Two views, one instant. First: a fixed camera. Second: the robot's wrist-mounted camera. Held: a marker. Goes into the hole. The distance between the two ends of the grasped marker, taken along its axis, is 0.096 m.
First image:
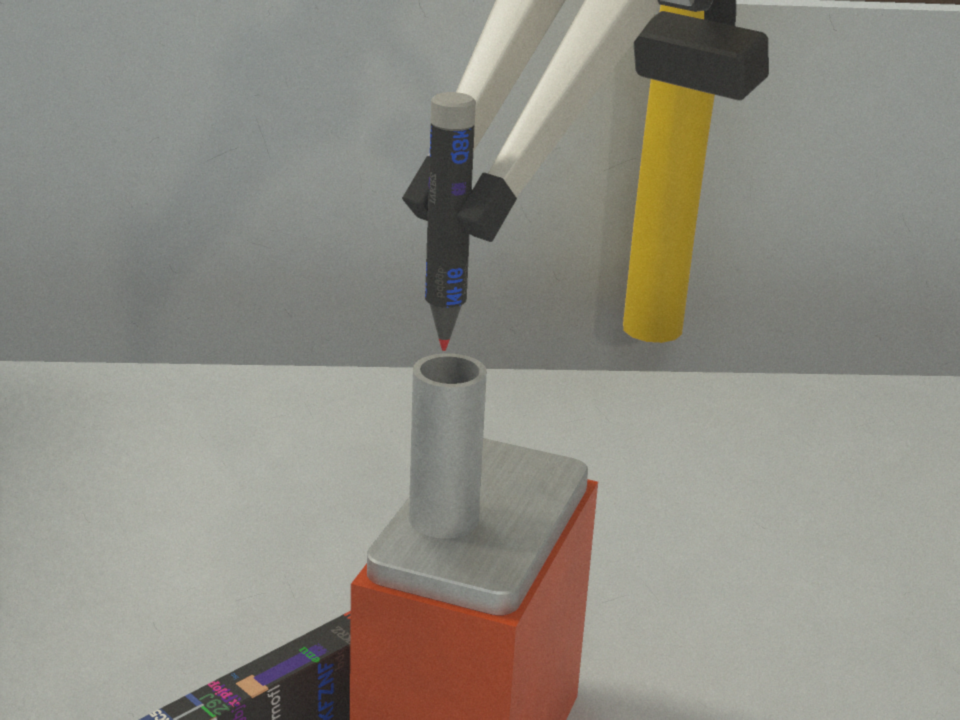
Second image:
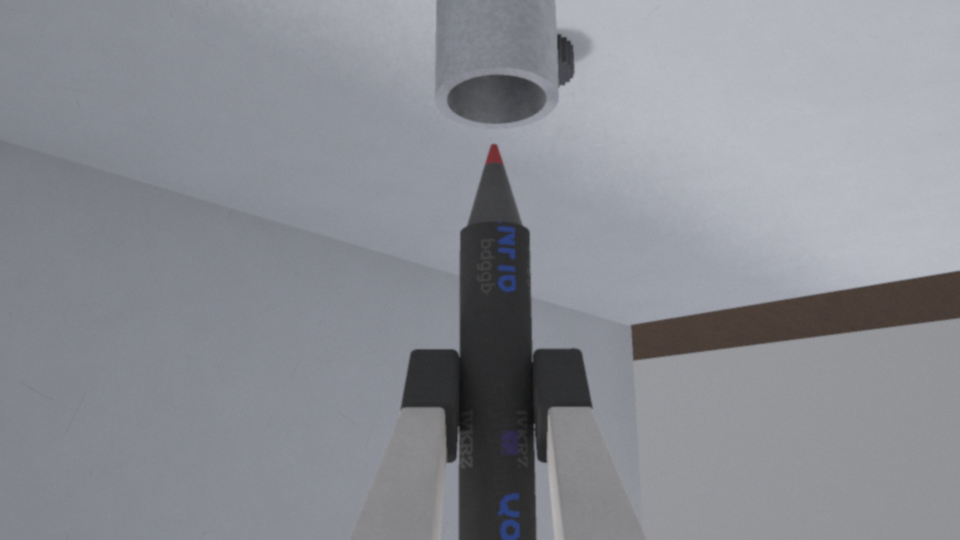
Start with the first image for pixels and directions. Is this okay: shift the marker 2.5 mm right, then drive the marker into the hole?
Yes. It's already straight, so go ahead.
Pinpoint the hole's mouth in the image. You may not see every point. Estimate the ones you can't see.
(449, 370)
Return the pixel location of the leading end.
(443, 350)
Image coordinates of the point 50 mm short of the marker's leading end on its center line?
(448, 224)
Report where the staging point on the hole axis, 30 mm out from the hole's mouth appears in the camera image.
(452, 297)
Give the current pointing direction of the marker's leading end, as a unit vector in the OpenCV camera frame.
[-0.05, 0.89, 0.46]
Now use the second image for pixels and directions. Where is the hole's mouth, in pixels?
(496, 100)
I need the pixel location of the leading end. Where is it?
(494, 145)
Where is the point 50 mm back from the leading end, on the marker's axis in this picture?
(496, 366)
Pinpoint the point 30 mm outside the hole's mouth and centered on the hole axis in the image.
(497, 227)
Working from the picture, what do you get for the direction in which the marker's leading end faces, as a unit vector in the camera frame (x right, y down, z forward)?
[0.00, -0.96, 0.28]
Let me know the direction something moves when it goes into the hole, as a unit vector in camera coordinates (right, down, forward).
[0.00, -0.96, 0.28]
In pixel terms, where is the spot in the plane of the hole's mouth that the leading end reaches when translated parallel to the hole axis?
(493, 107)
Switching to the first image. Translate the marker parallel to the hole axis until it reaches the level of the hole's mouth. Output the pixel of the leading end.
(443, 372)
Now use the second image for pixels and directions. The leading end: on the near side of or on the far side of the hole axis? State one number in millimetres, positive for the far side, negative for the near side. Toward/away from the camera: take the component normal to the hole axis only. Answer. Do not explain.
3.3
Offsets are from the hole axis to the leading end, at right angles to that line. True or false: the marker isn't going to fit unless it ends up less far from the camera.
True
